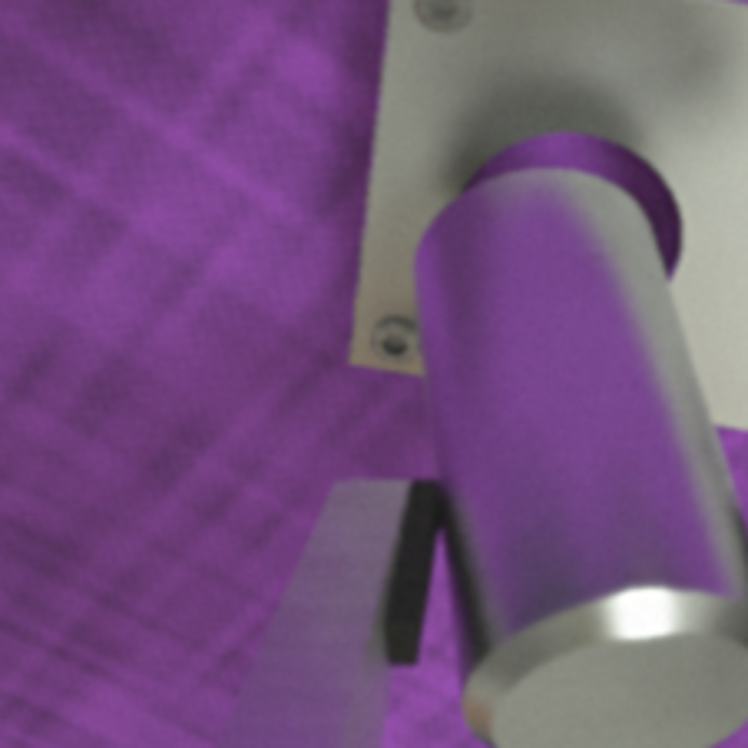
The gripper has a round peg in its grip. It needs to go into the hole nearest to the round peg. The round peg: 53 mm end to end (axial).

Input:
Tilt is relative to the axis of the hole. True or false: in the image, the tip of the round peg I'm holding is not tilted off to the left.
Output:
False

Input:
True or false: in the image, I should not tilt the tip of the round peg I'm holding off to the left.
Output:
True

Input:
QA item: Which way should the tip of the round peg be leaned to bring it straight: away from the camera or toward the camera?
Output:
The tip should be leaned 10° away from the camera.

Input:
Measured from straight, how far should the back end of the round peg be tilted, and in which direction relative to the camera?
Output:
10°, toward the camera

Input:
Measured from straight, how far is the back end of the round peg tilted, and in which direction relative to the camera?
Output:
10°, away from the camera

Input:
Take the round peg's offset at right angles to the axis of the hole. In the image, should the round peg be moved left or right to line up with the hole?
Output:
Right

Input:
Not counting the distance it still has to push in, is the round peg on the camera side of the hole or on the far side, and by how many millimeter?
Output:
On the camera side, 3.0 mm.

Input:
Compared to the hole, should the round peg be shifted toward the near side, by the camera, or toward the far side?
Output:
Toward the far side, 3.0 mm.
